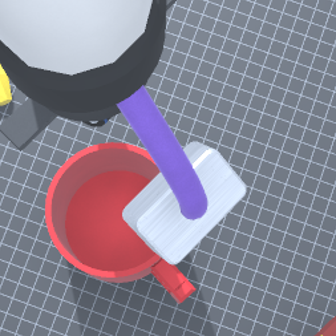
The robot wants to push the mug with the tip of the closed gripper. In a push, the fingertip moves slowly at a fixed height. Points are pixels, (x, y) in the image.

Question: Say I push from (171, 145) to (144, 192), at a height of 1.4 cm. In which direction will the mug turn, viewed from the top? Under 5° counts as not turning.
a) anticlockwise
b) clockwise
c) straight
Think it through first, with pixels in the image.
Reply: In the image, it goes mostly down.
The center of mass is at (122, 225).
The push's line passes through the center of mass.
Pushing down, through the center of mass, slides it with almost no turn.
Answer: c
